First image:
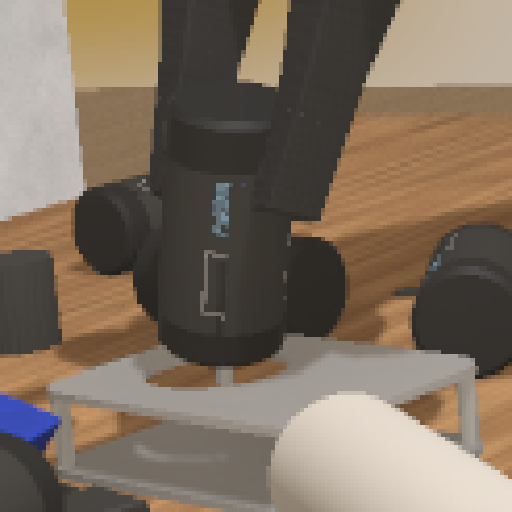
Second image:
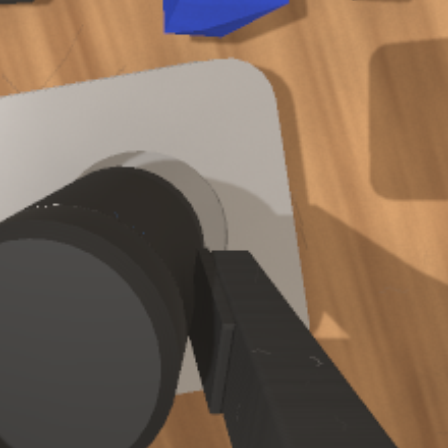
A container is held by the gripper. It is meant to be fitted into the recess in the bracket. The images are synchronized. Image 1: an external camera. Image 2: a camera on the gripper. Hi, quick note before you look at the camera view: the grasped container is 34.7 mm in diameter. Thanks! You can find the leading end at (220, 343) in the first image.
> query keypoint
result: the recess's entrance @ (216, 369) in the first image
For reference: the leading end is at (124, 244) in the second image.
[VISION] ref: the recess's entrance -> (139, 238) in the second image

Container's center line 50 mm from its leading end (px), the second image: (74, 310)
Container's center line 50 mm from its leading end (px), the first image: (228, 174)
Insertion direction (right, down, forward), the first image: [0.11, 0.98, 0.18]
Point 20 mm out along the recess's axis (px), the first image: (208, 298)
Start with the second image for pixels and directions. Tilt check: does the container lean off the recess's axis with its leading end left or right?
Right
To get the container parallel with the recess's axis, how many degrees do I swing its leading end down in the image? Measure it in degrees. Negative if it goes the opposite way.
-1
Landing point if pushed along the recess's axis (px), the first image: (223, 371)
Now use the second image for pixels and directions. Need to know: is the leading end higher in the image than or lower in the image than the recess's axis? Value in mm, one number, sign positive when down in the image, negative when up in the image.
-1
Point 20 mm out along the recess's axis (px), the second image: (153, 260)
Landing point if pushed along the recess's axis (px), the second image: (119, 236)
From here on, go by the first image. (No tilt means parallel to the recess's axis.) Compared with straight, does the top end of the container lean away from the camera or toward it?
toward
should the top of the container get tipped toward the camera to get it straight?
no
